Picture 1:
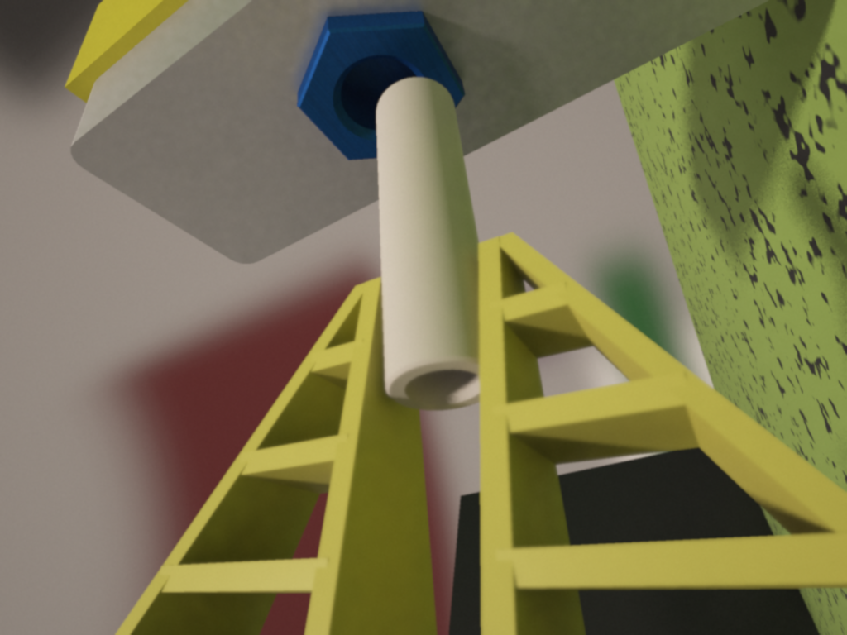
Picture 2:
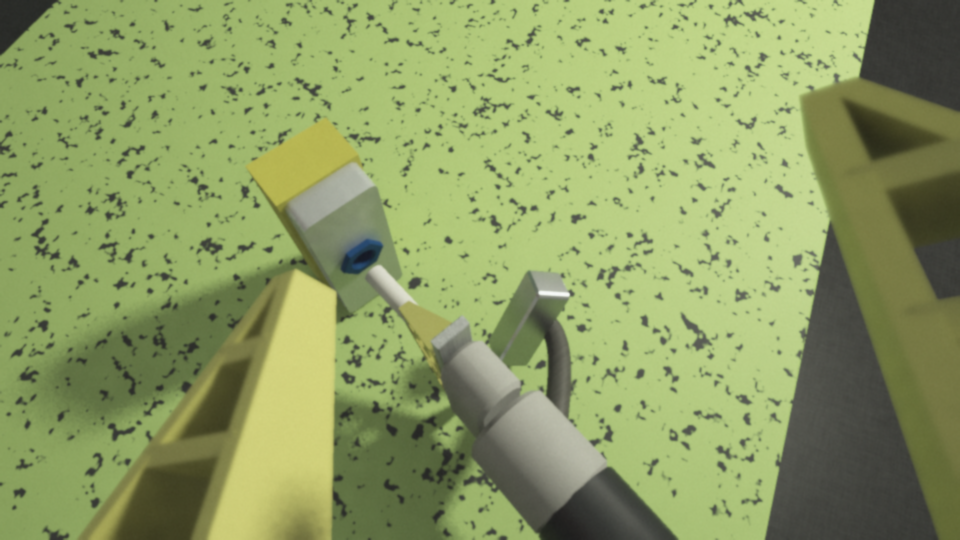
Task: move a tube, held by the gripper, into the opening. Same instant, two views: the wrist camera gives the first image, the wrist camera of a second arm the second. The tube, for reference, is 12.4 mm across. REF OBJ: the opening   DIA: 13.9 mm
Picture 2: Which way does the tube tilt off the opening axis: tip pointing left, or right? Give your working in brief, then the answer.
Tip at [373, 273]
20 mm back along its center line: [394, 295]
If it were straight, that would be at [393, 297]
The difference has a component of 2.2 px right
At about 1.73 px/mm, that's 2.2 / 1.73 = 1.3 mm
Its rear end leans asin(1.3 / 20) = 4° that way, so its tip points left
Answer: left

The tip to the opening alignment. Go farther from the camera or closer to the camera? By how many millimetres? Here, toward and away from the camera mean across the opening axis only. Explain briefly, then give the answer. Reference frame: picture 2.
Picture 2: tip at [373, 273], opening at [364, 259]
Picture 1: tip at [415, 114], opening at [381, 101]
Let g be the gap along the axis, d the offset away from picture 2's camera, and s the offset to the right in picture 2
s ≈ -0.7 mm
In picture 2 it looks 9.7 mm out along the axis: 0.9 g + 0.44 d = 9.7
In picture 1 it looks 5.1 mm across the axis (right is positive): 0.81 d - 0.59 s = 5.1
Solving: g = 7.9 mm, d = 5.8 mm
Answer: closer, 5.8 mm
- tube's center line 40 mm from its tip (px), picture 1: [438, 327]
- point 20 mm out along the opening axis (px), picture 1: [390, 186]
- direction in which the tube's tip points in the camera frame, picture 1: [-0.06, -0.83, 0.55]
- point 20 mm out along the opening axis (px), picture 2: [383, 283]
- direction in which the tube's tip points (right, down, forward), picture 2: [-0.68, -0.67, 0.29]
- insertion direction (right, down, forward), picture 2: [-0.63, -0.71, 0.31]
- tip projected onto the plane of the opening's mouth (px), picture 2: [365, 263]
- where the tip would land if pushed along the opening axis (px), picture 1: [411, 83]

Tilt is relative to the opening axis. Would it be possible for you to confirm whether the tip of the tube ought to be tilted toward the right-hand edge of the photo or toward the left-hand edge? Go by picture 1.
It ought to be tilted toward the left-hand edge.

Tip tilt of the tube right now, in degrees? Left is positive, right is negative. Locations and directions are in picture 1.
-2°
